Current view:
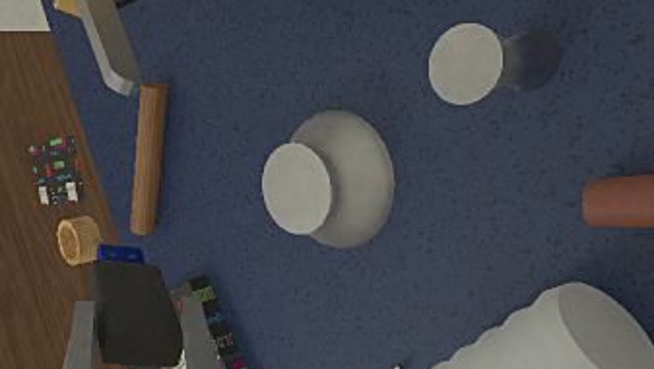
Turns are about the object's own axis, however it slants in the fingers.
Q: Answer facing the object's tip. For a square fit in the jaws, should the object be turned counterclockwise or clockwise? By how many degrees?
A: clockwise, 14 degrees
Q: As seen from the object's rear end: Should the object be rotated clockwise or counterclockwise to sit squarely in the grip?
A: counterclockwise
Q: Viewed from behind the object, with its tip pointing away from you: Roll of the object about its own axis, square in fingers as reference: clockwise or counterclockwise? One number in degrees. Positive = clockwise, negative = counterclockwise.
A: 14
